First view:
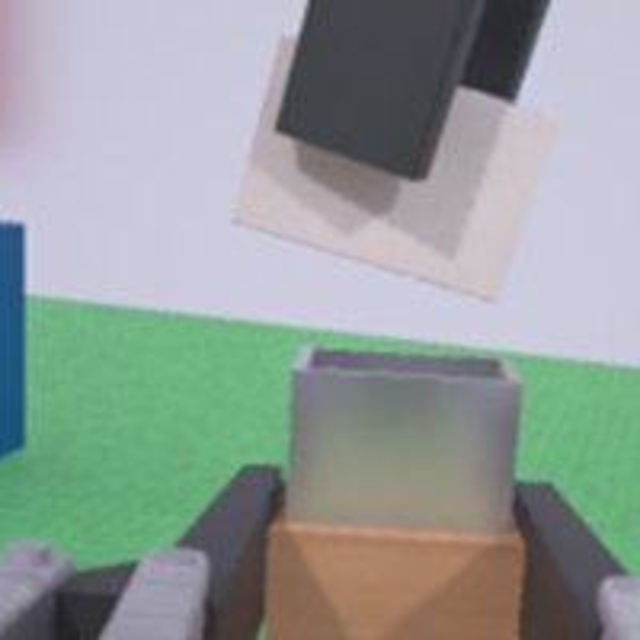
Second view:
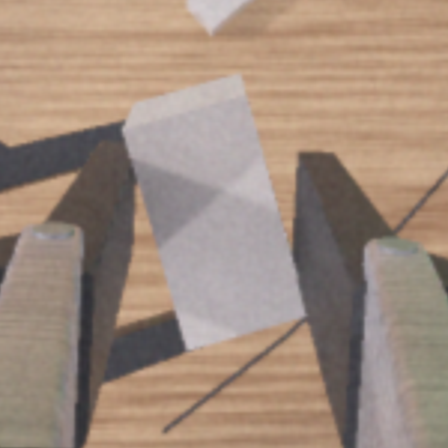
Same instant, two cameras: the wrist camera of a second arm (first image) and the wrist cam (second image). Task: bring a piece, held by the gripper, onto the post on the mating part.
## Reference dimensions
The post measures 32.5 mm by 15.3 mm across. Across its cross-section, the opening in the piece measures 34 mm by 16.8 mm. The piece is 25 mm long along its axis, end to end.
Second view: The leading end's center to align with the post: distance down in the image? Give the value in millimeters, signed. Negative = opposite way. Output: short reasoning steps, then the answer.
Leading end at (215, 183), post at (223, 216)
Gap along the axis ≈ 16.6 mm
Pushed straight on, it lands at (214, 183)
Its miss has a component of 32.9 px up in the image
Scale that way ≈ 5.03 px/mm
Offset = 32.9 / 5.03 = 6.5 mm
So: 6.5

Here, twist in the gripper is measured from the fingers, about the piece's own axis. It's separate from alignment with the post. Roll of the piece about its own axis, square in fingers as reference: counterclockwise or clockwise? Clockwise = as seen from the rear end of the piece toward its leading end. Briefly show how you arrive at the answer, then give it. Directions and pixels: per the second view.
Across its leading end, its midline runs from (162, 199) to (267, 168)
Square in the fingers, that would run from (160, 181) to (269, 186)
So it's rolled about 19° counterclockwise
So: Counterclockwise

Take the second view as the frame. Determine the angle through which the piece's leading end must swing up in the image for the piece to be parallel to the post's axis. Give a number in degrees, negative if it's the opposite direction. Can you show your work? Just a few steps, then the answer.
Leading end at (215, 183)
20 mm back along its center line: (216, 214)
If it were straight, that would be at (216, 184)
The difference has a component of 30.2 px down in the image
At about 6.13 px/mm, that's 30.2 / 6.13 = 4.9 mm
Its rear end leans asin(4.9 / 20) = 14° that way, so its leading end points up in the image
So: -14

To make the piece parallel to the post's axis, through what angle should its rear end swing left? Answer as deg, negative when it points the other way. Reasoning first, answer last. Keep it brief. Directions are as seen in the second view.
Leading end at (215, 183)
20 mm back along its center line: (216, 214)
If it were straight, that would be at (216, 184)
The difference has a component of 0.0 px right
At about 6.01 px/mm, that's 0.0 / 6.01 = 0.0 mm
Its rear end leans asin(0.0 / 20) = 0° that way
So: 0

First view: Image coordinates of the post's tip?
(407, 363)

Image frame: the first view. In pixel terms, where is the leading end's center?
(367, 248)

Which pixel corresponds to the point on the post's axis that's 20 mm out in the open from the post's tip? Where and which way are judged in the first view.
(416, 228)

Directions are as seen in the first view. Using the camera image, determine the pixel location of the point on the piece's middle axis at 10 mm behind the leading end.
(388, 182)

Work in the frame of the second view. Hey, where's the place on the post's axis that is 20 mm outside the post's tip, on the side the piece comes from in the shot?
(225, 220)

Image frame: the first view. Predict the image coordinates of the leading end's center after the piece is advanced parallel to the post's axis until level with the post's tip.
(361, 360)
